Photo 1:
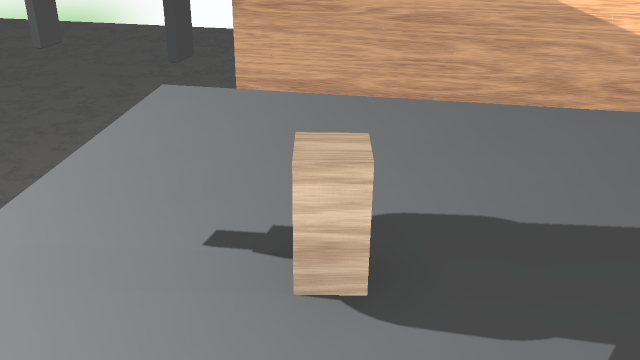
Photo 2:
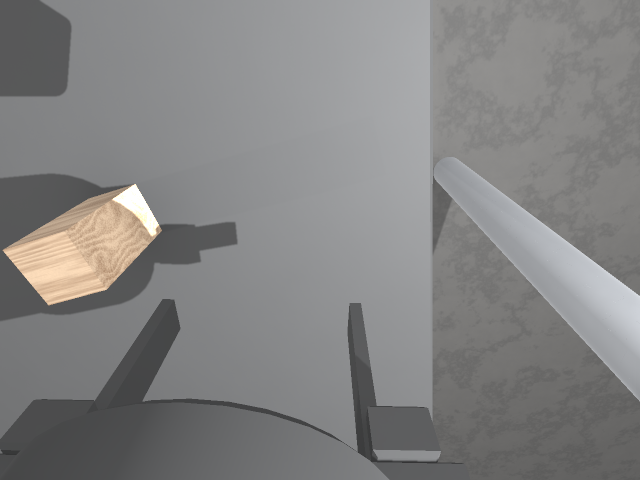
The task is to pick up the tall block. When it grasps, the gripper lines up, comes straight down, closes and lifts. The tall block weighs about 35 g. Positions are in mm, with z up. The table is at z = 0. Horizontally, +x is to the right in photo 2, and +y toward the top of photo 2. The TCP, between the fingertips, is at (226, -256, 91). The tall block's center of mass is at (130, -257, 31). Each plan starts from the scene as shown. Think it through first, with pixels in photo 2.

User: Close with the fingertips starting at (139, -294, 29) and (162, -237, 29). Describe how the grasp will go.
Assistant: Open fingertips: (132, 294) and (150, 201)
Their height above the table: 29 mm
Way in: clear.
The fingers overlap it by 32 mm from their tips.
They meet a corner or a slope.
That's too steep for friction to hold.
Answer: It slips out as the fingers close.

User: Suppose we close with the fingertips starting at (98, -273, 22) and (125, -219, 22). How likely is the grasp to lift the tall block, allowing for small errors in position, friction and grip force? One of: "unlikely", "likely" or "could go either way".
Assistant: Open fingertips: (56, 256) and (72, 160)
Their height above the table: 22 mm
Way in: clear.
The fingers overlap it by 39 mm from their tips.
They meet a corner or a slope.
That's too steep for friction to hold.
Answer: unlikely

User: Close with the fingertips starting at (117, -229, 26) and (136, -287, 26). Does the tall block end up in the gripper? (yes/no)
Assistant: Open fingertips: (56, 183) and (126, 282)
Their height above the table: 26 mm
Way in: clear.
The fingers overlap it by 35 mm from their tips.
Width at the pads: 30 mm
Once gripped, the pads press on it head-on.
Weight: about 35 g
Center of mass: (96, 238), 4 mm horizontally from the middle of where it's gripped
The pads can hold that.
Answer: yes
